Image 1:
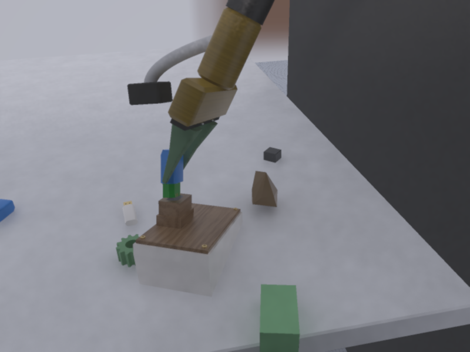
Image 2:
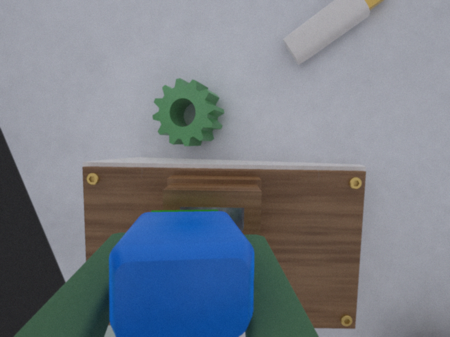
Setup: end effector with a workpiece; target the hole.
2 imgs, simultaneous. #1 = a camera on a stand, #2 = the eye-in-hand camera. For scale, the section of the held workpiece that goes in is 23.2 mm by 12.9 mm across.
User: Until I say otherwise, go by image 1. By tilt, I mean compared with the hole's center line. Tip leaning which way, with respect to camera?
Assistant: Toward the camera.
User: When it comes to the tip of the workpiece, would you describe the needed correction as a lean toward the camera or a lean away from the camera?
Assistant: Away
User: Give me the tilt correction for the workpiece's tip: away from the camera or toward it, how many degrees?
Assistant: Away from the camera, 9°
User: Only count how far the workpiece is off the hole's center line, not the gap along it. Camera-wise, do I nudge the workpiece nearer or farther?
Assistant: farther
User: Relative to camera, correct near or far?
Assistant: Far
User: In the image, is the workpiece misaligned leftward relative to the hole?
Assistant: Yes
